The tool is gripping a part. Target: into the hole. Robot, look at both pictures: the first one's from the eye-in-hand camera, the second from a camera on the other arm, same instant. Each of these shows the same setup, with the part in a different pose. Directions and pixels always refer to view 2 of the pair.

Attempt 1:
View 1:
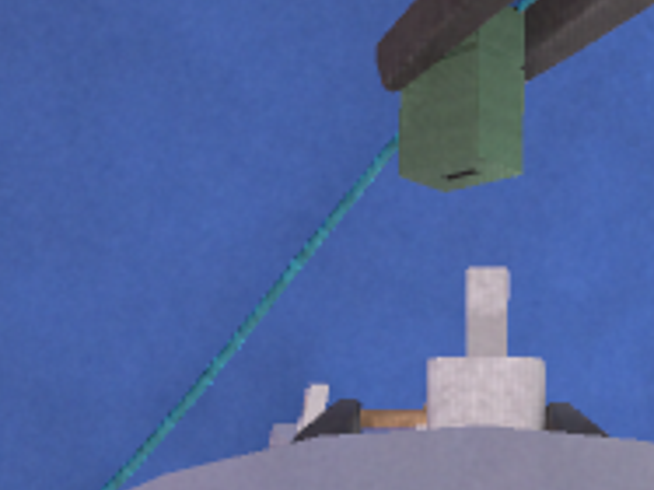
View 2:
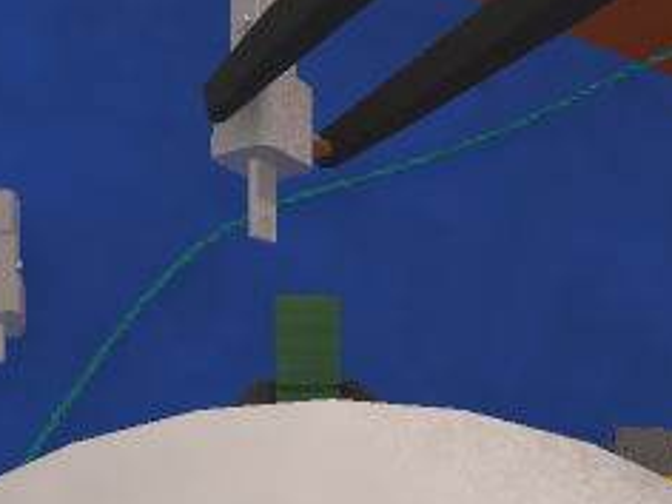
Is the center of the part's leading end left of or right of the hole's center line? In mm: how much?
7.6 mm left
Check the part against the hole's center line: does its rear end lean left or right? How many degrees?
0°
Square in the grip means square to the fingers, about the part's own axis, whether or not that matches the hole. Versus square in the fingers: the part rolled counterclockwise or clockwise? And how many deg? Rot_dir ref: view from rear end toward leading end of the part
7° counterclockwise
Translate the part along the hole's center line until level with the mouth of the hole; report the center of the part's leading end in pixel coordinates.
(262, 306)
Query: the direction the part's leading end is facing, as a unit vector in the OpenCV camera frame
[0.00, 0.98, -0.18]

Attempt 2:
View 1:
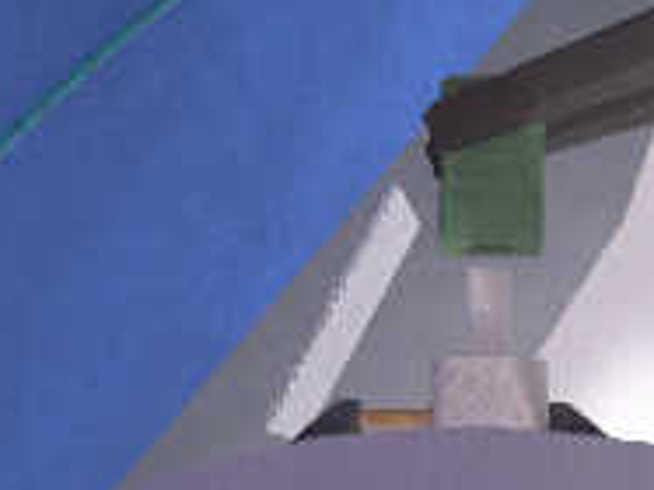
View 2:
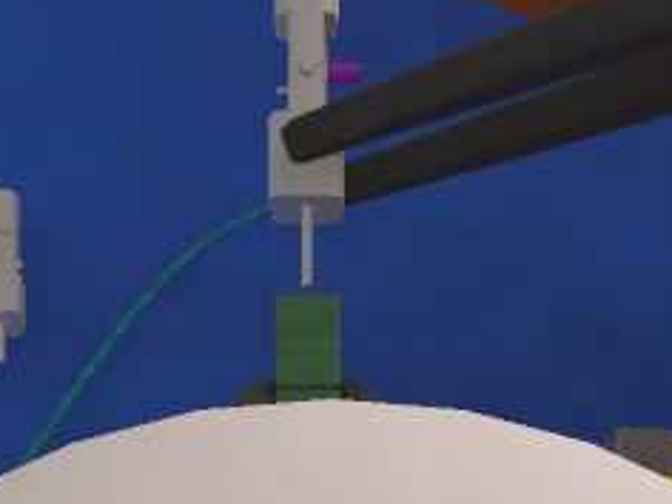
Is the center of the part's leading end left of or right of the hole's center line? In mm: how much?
0.0 mm
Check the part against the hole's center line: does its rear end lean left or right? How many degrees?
0°
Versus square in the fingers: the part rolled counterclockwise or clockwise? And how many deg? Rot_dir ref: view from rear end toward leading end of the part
0°
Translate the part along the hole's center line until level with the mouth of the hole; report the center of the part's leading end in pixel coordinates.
(307, 305)
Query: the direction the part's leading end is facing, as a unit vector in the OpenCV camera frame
[0.00, 0.98, -0.18]

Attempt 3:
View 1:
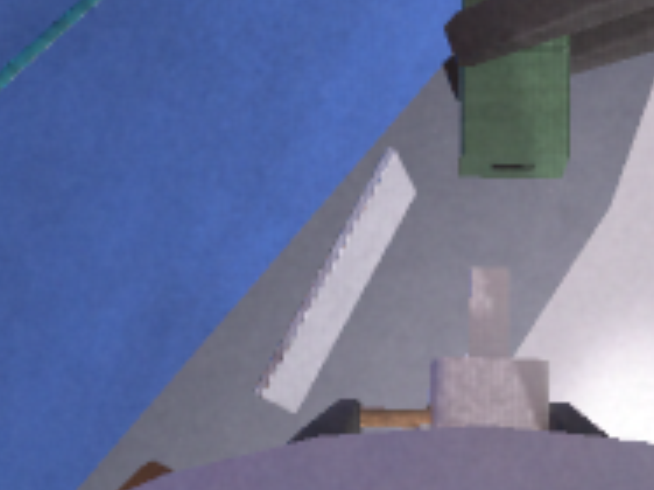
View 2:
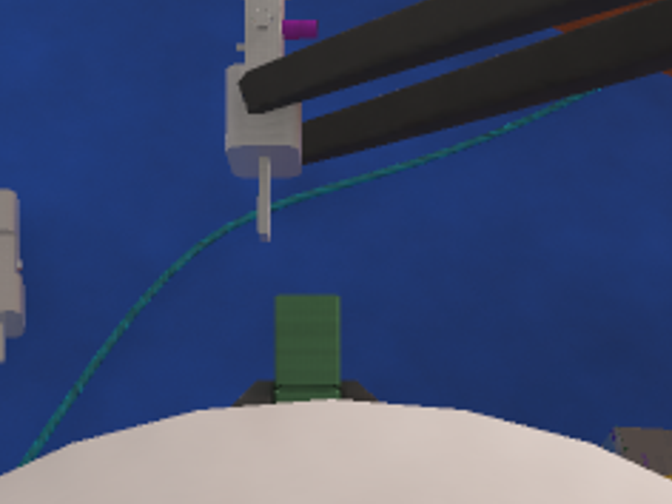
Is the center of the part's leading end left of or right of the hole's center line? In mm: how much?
7.4 mm left
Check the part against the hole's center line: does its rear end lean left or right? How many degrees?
0°
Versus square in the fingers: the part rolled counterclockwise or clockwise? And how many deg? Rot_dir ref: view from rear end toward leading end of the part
4° clockwise
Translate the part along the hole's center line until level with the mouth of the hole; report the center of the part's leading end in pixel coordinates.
(263, 308)
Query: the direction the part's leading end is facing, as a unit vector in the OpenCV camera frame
[0.00, 0.98, -0.18]

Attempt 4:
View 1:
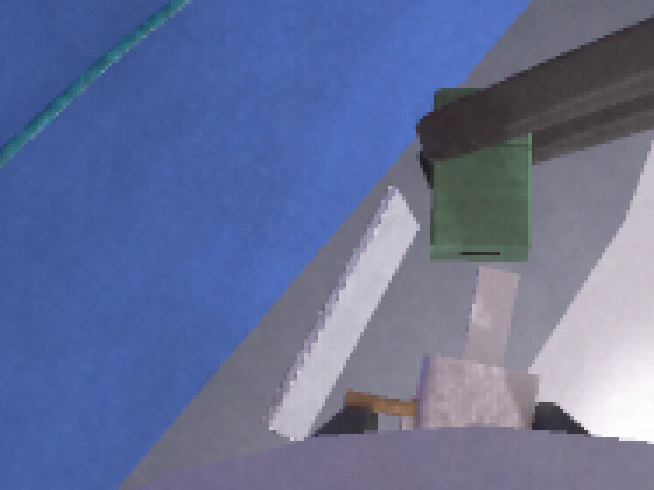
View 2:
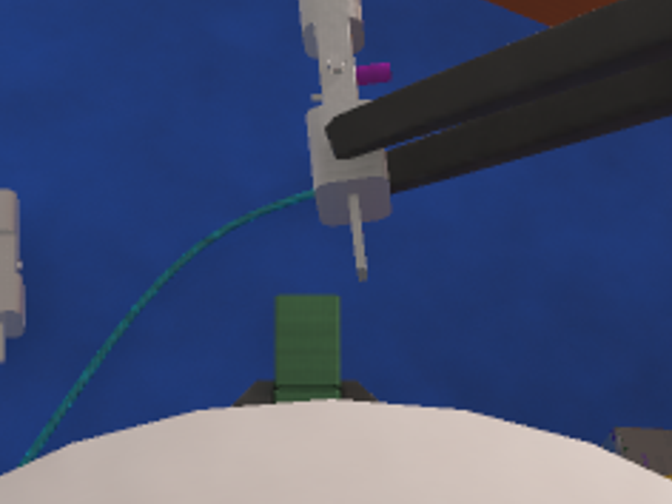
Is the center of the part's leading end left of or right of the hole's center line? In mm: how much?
9.4 mm right
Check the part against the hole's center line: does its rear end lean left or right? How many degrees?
6° left
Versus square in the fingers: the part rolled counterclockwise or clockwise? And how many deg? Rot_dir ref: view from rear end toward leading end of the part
6° clockwise
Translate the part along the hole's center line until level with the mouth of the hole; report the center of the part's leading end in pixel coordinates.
(362, 301)
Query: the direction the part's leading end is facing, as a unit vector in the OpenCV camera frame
[0.09, 0.93, -0.34]
